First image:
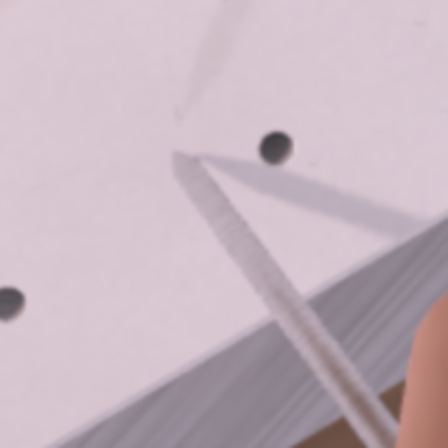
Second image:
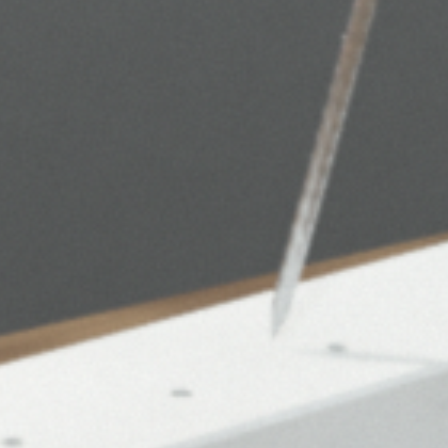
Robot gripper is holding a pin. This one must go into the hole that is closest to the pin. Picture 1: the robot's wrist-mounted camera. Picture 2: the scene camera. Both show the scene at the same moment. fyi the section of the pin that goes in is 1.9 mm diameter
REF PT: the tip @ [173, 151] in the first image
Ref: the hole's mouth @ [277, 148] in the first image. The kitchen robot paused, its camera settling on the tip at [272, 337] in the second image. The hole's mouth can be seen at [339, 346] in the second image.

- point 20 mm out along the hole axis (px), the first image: [312, 230]
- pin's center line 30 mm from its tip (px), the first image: [328, 362]
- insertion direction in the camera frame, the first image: [-0.25, -0.10, 0.96]
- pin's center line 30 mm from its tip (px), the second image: [348, 61]
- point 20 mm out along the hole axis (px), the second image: [341, 152]
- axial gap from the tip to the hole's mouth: 1 mm
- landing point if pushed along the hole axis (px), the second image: [272, 349]
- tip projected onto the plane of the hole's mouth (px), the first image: [172, 147]
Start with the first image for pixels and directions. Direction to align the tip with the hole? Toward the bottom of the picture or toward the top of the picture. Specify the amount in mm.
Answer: 0 mm
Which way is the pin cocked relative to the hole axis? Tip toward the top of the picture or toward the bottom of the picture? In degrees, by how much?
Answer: up, 9°
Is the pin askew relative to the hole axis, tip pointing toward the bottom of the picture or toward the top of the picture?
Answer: up
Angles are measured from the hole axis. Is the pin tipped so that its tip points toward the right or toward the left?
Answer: Its tip points toward the left.
